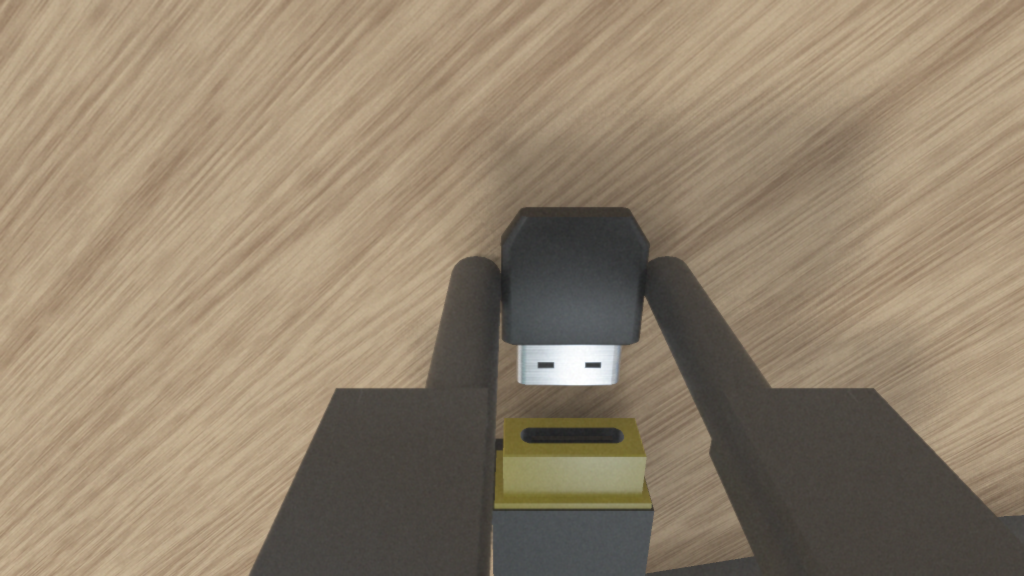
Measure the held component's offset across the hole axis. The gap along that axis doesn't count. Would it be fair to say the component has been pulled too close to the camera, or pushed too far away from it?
pushed
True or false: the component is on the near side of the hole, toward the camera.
False
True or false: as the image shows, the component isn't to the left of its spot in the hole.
False
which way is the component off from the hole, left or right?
left
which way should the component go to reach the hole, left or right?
right
